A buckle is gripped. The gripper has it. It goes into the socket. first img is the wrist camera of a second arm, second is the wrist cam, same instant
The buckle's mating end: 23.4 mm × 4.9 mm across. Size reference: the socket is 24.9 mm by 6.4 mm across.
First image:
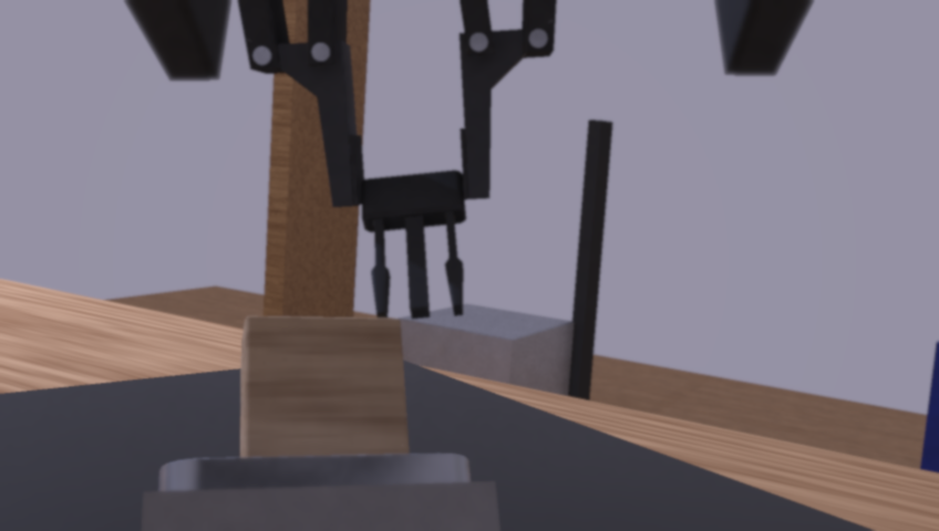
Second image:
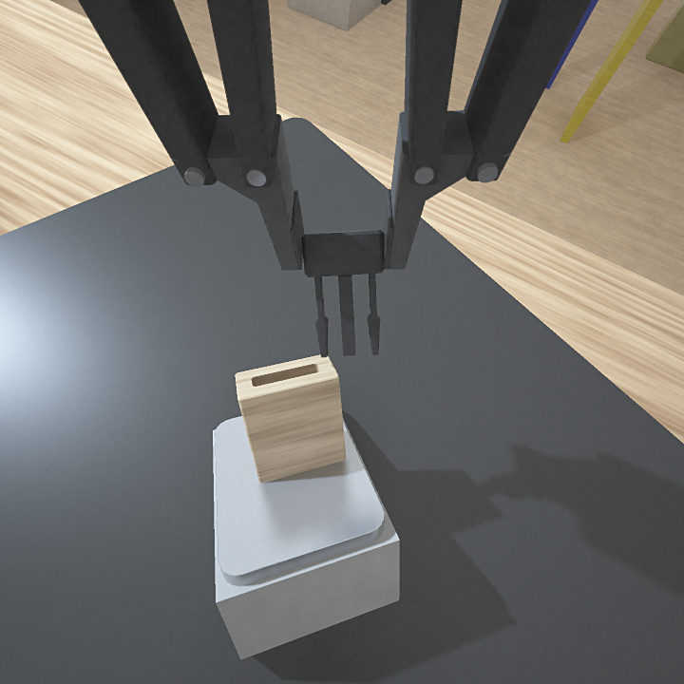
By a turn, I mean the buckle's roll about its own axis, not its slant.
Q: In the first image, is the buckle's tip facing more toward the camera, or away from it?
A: toward

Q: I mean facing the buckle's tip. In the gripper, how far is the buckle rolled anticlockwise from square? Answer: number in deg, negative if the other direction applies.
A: 0
